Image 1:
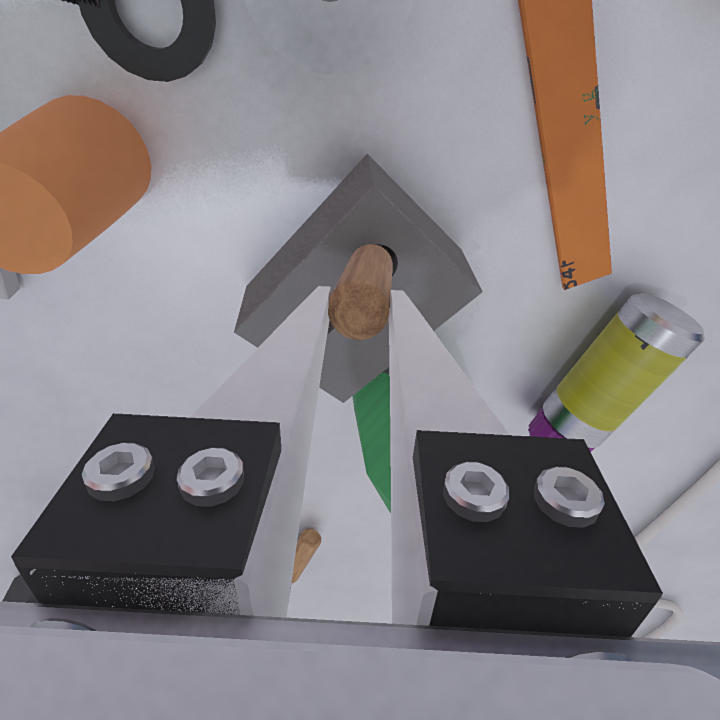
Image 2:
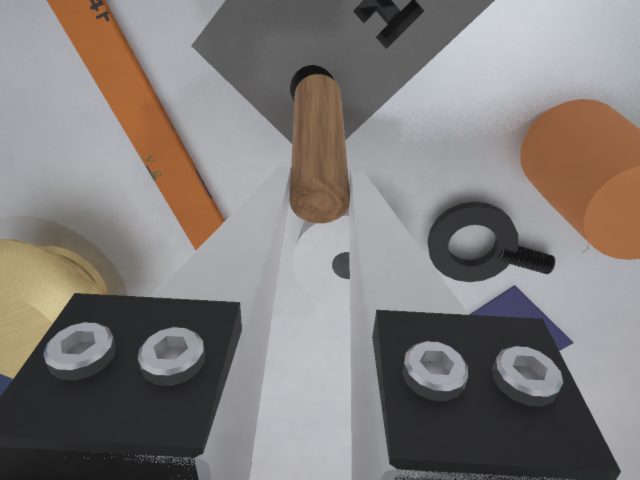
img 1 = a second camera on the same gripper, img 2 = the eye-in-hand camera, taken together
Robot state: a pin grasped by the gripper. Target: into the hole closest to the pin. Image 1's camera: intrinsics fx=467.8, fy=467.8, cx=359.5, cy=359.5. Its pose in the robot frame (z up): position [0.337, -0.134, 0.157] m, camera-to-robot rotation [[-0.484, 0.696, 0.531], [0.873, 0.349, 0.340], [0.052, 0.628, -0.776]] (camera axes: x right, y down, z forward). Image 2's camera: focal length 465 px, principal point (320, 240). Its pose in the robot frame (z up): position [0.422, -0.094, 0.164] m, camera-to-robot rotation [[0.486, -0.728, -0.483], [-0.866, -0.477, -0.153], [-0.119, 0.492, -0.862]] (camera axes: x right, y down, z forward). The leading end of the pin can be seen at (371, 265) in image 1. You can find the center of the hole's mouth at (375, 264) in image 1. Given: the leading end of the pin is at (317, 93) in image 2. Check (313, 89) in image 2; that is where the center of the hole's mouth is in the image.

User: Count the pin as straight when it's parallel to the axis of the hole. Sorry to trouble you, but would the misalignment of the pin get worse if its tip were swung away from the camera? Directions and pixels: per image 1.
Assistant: Yes
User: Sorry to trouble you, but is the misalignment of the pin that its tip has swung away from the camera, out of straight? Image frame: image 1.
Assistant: Yes
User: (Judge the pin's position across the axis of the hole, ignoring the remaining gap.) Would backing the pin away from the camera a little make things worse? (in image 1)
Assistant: No
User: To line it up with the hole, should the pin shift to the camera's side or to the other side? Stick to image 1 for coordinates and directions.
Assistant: the other side
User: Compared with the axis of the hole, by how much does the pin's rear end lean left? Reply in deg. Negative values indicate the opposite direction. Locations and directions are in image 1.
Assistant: 5
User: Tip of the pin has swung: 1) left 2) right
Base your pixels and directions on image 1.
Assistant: 2
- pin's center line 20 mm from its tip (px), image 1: (366, 281)
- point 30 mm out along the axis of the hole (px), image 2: (295, 117)
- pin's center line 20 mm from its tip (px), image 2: (318, 133)
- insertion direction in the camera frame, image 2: [0.12, -0.49, 0.86]
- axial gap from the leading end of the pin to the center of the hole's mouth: 2 mm
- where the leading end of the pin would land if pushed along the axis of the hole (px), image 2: (318, 92)
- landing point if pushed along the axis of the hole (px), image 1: (370, 262)
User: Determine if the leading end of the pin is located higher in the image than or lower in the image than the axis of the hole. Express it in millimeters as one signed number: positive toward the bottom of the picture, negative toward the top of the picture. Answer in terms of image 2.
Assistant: 1
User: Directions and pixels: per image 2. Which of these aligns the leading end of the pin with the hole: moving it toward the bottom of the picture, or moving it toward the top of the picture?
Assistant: up
